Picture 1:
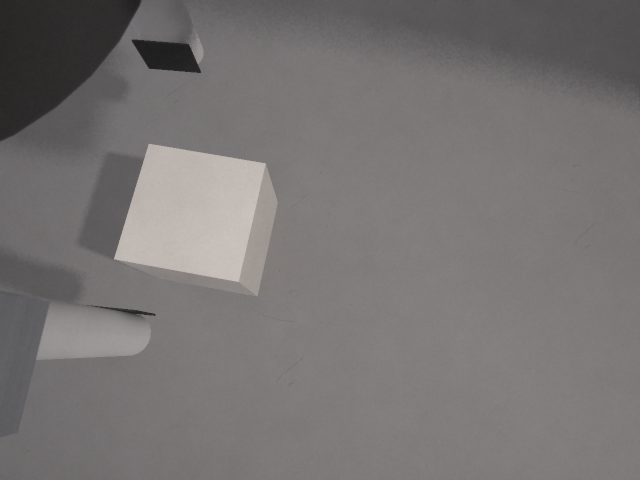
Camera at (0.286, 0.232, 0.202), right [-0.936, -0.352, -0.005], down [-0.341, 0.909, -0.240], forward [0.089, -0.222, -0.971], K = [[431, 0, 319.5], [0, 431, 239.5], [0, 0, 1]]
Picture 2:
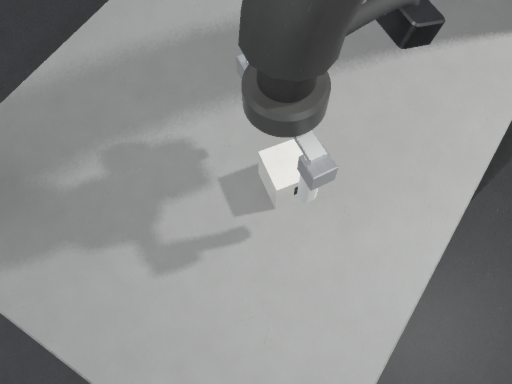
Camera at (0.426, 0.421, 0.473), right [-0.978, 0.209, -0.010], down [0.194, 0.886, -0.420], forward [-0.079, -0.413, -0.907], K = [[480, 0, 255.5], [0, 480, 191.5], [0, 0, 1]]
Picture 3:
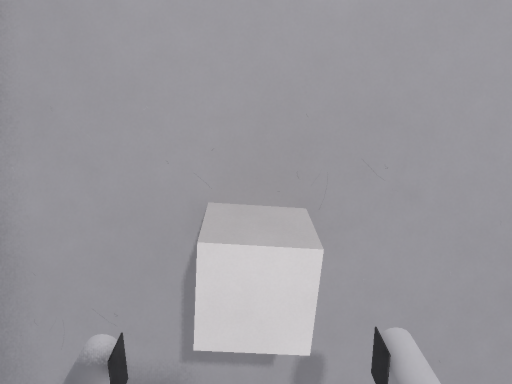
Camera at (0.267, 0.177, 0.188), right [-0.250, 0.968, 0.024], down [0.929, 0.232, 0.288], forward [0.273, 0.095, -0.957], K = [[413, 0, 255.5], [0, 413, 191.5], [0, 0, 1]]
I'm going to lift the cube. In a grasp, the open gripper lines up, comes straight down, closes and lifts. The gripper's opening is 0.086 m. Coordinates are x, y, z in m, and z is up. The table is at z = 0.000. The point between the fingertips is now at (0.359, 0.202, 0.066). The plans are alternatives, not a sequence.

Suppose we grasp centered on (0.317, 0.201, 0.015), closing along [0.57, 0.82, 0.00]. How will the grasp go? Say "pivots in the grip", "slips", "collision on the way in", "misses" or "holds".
slips

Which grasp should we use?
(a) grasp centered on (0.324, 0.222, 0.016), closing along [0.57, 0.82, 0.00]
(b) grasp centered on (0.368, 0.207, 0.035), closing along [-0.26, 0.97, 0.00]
(b)

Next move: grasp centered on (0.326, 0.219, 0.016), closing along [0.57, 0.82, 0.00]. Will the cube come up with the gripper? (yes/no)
no
